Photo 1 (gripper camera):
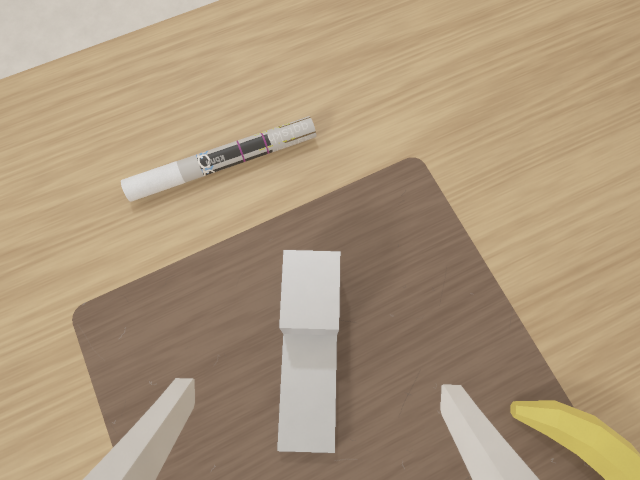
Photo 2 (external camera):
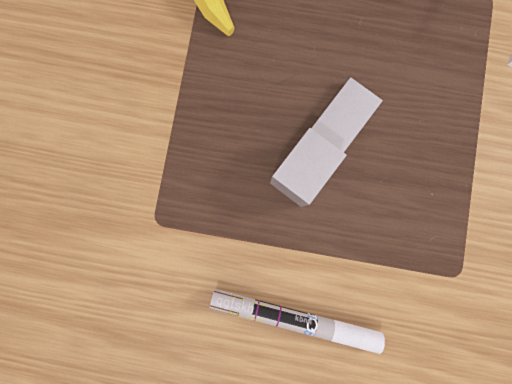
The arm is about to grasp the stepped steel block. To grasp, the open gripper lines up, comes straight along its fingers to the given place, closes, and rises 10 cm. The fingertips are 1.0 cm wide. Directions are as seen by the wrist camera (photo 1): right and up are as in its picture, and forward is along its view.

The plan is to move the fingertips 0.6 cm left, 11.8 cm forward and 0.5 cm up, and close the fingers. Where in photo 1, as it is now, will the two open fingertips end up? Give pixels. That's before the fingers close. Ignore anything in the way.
(240, 316) and (378, 319)

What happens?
It's held firmly, and lifts cleanly.
